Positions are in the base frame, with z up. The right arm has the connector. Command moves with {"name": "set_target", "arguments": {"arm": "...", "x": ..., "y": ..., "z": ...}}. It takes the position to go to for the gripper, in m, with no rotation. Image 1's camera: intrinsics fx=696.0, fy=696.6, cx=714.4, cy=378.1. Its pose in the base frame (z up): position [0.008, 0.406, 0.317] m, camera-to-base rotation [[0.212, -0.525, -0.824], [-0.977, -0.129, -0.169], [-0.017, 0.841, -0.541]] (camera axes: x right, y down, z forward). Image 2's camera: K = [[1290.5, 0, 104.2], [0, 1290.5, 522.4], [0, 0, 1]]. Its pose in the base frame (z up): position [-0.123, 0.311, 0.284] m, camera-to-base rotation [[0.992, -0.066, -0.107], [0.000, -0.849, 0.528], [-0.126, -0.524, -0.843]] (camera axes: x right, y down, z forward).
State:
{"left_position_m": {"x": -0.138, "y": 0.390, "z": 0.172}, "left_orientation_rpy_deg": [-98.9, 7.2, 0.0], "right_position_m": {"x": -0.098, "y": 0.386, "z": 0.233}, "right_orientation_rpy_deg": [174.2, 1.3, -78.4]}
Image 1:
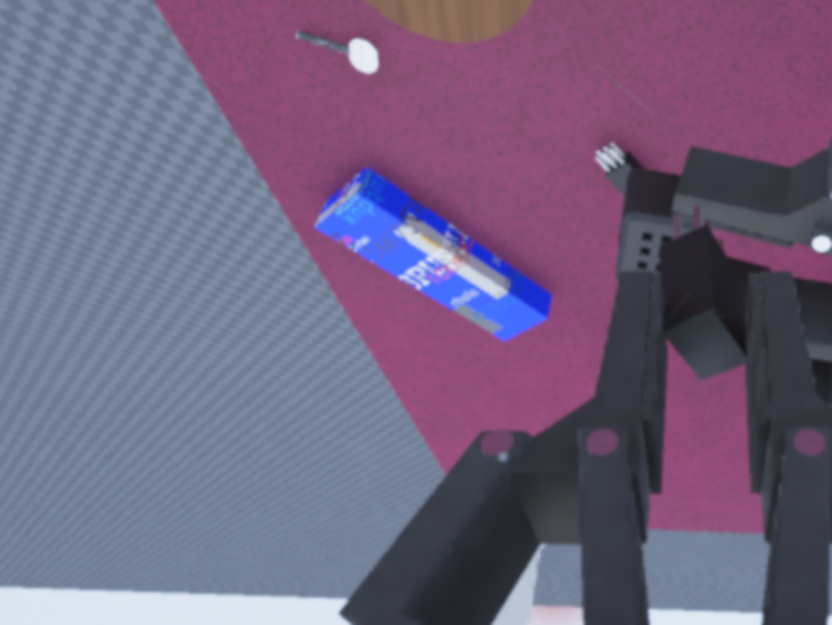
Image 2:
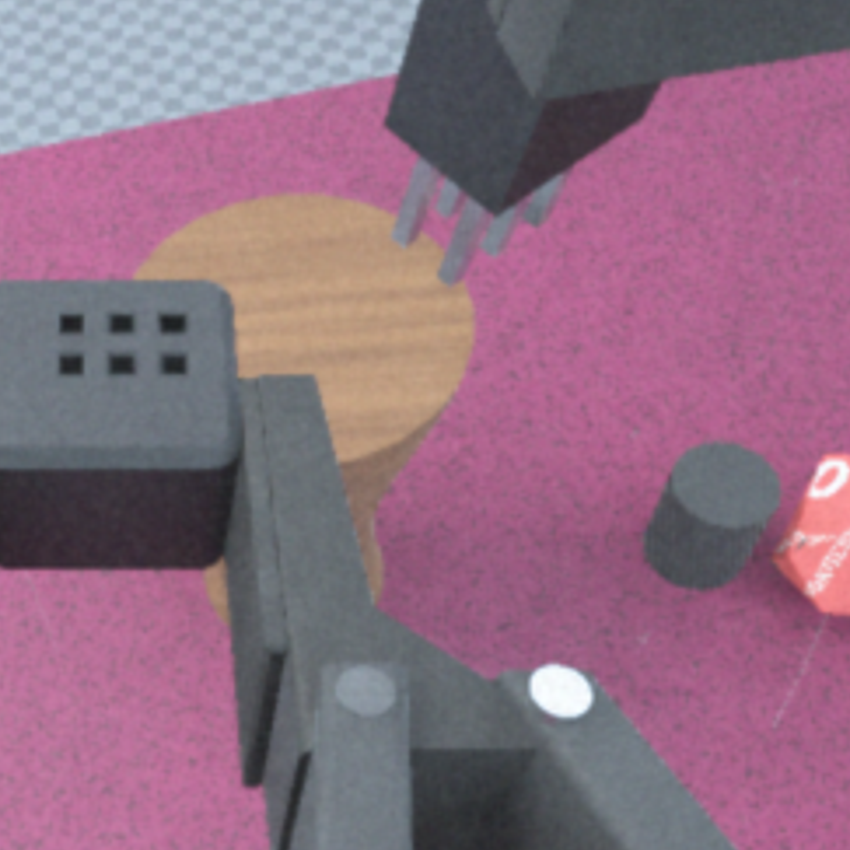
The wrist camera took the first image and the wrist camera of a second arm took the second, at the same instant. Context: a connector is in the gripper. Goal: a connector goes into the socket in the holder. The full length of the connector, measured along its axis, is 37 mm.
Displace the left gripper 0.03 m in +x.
{"name": "set_target", "arguments": {"arm": "left", "x": -0.108, "y": 0.390, "z": 0.172}}
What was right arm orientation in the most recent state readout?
[174.2, 1.3, -78.4]
